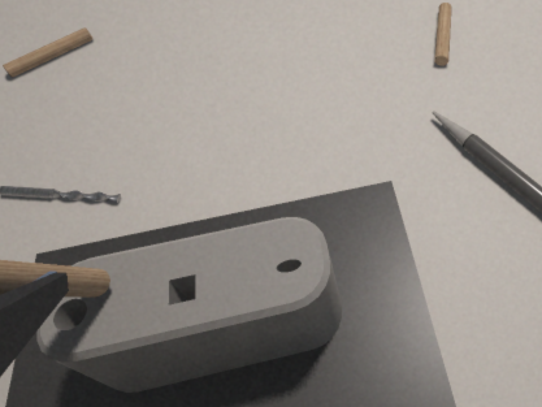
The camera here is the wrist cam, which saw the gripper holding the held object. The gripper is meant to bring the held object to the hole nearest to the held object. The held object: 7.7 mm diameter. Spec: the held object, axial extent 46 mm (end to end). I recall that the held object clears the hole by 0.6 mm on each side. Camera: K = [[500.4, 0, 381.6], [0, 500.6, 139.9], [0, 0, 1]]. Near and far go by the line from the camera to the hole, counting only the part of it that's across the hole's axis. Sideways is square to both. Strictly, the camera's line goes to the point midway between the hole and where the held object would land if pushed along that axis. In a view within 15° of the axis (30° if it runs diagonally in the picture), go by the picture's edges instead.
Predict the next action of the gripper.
Swing the held object's back end 17° up in the image and 11° farther from the camera, pivoting on its tip. Shift the held object 10.1 mm down in the image and 2.3 mm farther from the camera. Then push it straight in.
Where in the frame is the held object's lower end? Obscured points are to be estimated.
x=97, y=282
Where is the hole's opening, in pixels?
x=70, y=314
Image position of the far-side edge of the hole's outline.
x=59, y=306
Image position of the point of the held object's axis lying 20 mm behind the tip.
x=53, y=280
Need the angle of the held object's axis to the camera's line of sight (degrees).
29
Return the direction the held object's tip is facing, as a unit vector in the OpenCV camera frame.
[0.00, 0.29, 0.96]
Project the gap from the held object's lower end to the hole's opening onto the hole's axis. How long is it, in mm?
3.9 mm
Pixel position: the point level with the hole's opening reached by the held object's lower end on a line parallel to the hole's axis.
x=103, y=287
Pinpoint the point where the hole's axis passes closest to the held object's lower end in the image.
x=63, y=309
